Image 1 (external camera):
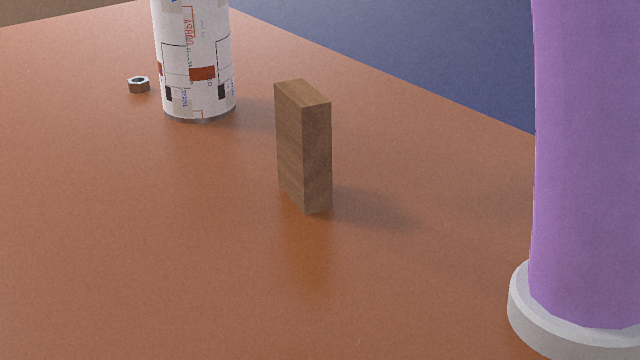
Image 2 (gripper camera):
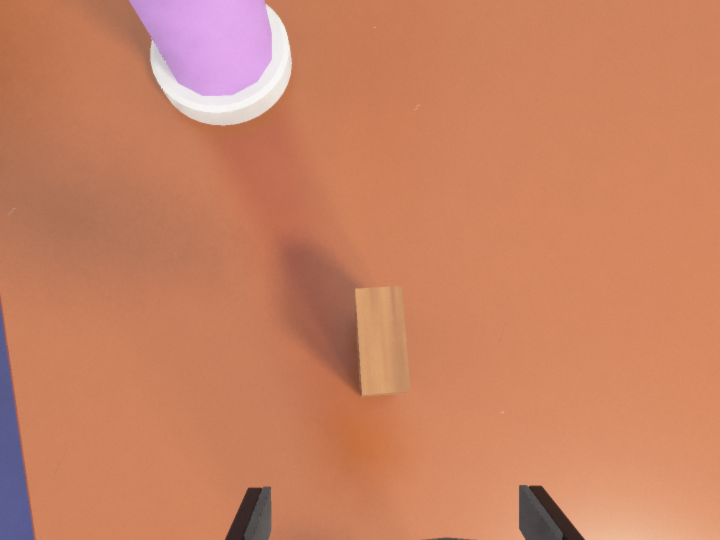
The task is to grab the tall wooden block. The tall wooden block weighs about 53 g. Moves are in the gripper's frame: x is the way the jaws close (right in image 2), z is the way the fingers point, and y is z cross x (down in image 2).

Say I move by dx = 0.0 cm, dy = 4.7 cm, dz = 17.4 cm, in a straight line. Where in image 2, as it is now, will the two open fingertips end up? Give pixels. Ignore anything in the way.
(317, 449) and (427, 448)

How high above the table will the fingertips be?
1.5 cm

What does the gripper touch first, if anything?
Nothing

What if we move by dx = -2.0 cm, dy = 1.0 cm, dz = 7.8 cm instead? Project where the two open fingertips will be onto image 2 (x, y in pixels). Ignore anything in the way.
(249, 443) and (408, 442)

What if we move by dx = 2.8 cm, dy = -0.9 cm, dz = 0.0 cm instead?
(383, 470) and (630, 468)

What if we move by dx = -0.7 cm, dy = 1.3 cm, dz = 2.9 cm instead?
(263, 507) and (468, 506)

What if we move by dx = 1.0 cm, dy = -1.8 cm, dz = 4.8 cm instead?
(324, 389) and (508, 388)
